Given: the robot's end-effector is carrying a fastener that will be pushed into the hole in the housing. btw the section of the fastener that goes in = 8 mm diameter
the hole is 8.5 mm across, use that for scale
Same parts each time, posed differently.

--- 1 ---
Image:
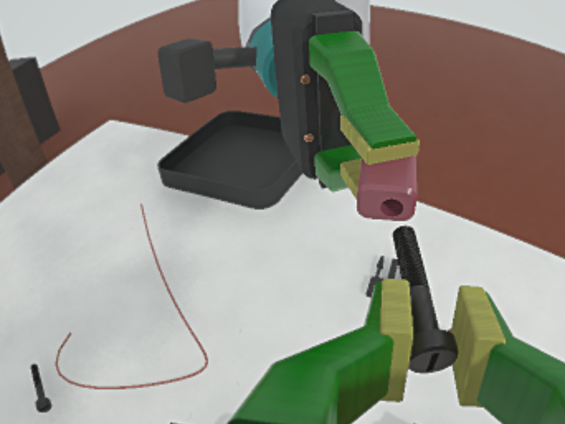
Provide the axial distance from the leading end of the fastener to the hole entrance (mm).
12.7

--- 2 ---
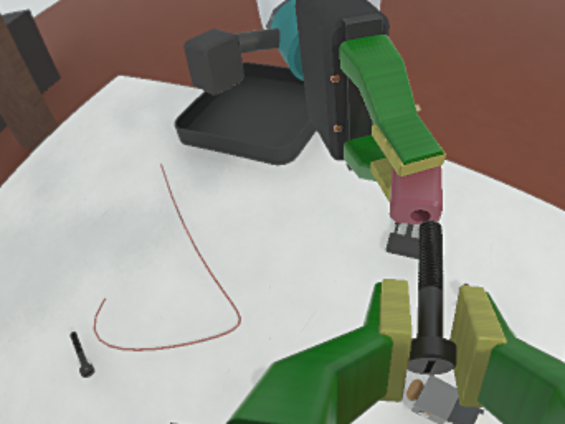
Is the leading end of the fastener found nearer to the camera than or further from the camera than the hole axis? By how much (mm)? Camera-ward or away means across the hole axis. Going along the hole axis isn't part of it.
24.2 mm nearer
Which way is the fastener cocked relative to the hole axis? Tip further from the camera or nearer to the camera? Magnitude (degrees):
4° further
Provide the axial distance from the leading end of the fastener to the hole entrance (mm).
23.0

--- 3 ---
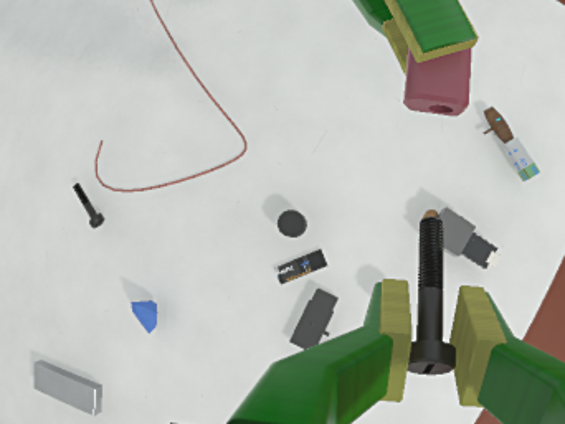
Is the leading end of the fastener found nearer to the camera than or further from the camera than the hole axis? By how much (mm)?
1.6 mm nearer
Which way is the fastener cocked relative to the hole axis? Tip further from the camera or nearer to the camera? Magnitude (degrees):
33° further
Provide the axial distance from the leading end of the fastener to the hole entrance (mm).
40.0

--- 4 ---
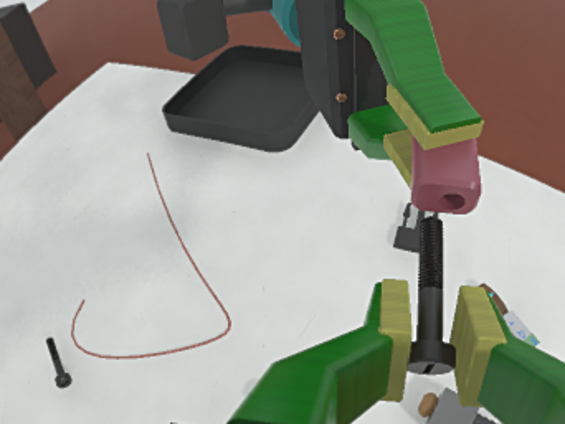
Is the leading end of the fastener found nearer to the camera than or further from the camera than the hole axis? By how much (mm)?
8.5 mm further
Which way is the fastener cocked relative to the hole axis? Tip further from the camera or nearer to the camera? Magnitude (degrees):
0°
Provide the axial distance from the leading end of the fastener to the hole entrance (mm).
2.0

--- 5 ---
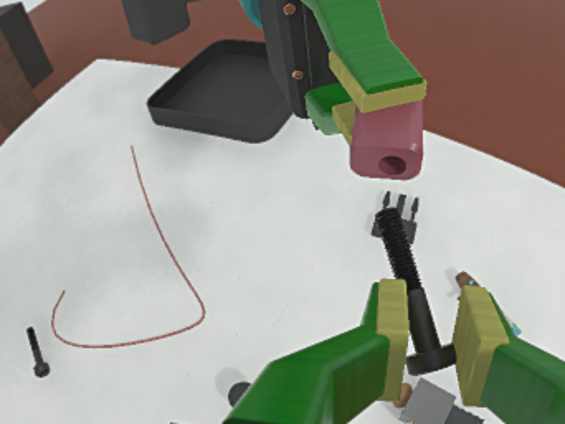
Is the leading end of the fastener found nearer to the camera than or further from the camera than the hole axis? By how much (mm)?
10.6 mm further
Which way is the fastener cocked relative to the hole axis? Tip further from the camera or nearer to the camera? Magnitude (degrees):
19° nearer
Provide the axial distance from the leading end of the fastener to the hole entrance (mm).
9.5

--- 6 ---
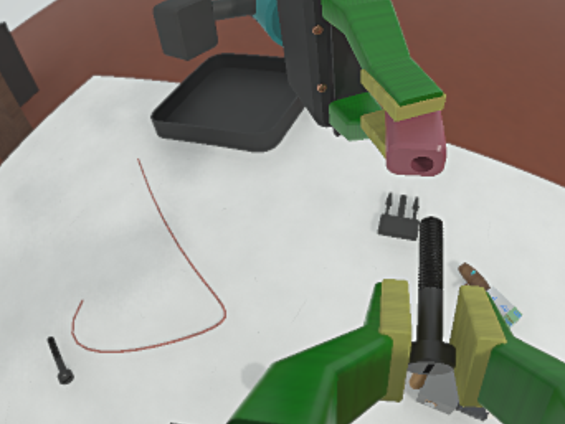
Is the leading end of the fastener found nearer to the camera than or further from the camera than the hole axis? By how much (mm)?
1.9 mm further
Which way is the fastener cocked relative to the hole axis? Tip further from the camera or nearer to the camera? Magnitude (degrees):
0°
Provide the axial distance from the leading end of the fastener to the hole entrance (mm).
25.2

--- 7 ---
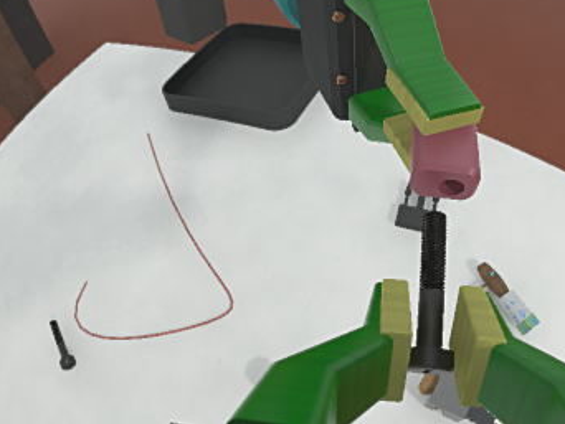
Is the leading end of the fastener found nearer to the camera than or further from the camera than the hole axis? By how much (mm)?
5.6 mm further
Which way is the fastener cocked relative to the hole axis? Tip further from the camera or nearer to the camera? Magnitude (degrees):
5° nearer
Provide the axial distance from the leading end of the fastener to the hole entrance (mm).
7.0

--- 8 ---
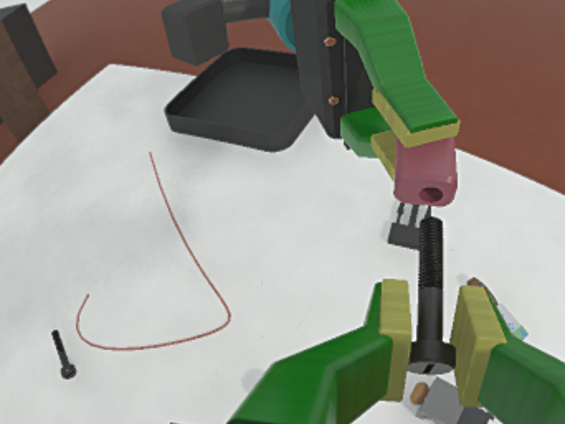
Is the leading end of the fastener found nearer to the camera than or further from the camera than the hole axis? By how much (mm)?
0.0 mm
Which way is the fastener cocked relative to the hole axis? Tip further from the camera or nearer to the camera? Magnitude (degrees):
0°
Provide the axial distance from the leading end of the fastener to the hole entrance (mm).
11.9
